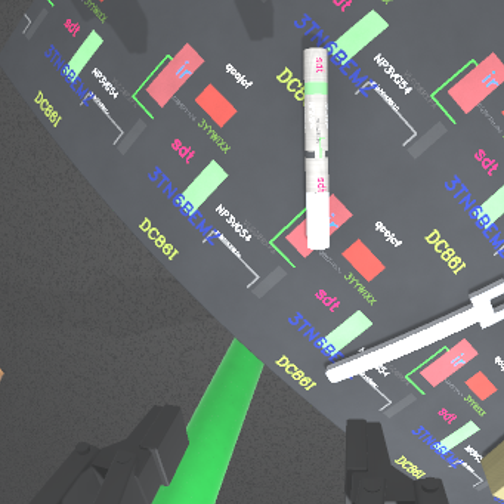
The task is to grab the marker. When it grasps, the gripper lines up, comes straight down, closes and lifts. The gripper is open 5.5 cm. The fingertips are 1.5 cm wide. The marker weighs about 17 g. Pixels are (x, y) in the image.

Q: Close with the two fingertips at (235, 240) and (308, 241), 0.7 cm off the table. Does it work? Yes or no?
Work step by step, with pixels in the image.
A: Way in: a finger hits the marker at (317, 249).
Answer: No
